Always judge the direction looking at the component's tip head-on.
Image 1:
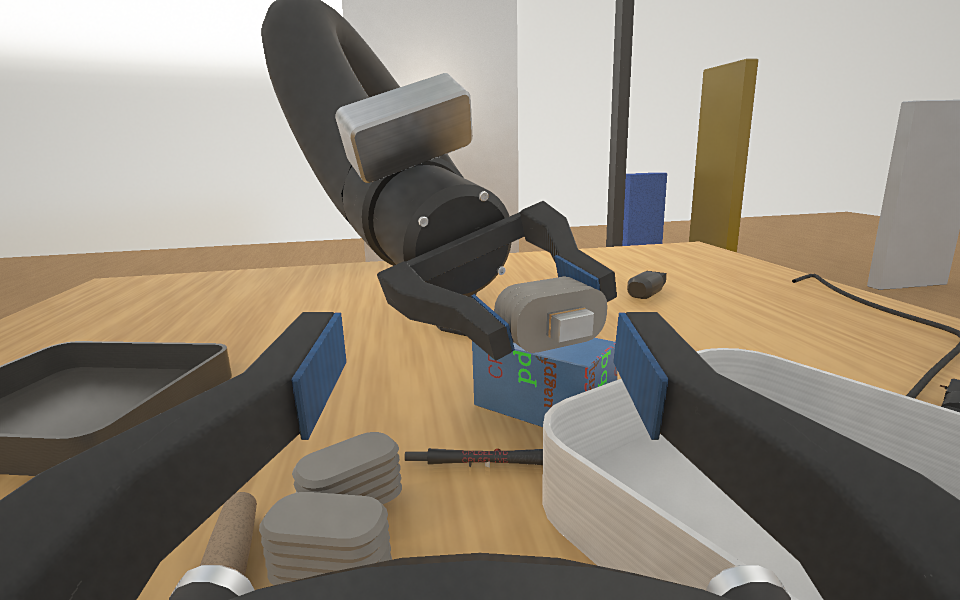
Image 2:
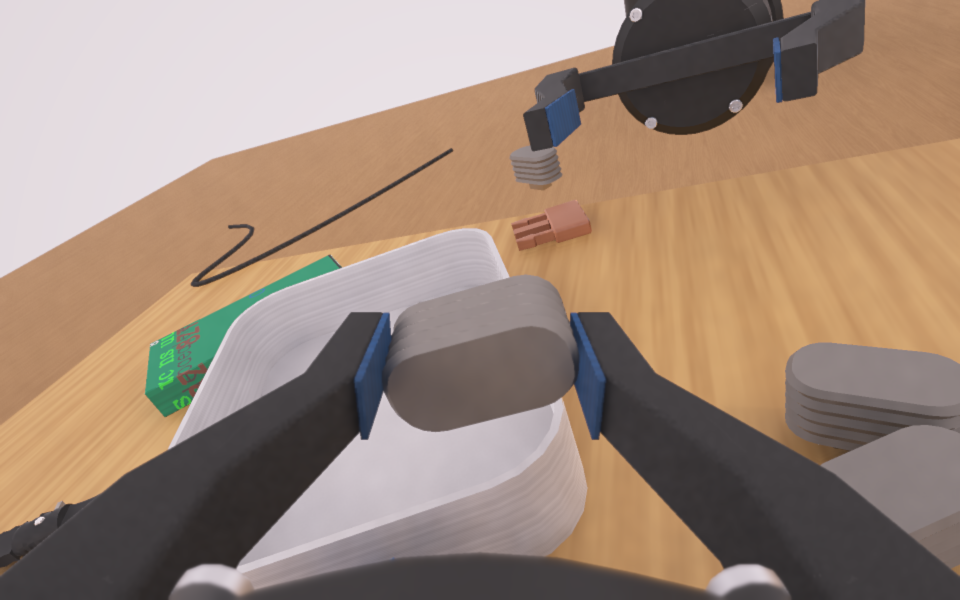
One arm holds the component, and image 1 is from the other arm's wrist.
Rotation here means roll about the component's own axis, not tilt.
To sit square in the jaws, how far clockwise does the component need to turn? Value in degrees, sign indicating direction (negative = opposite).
-17
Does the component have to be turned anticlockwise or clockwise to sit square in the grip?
Anticlockwise
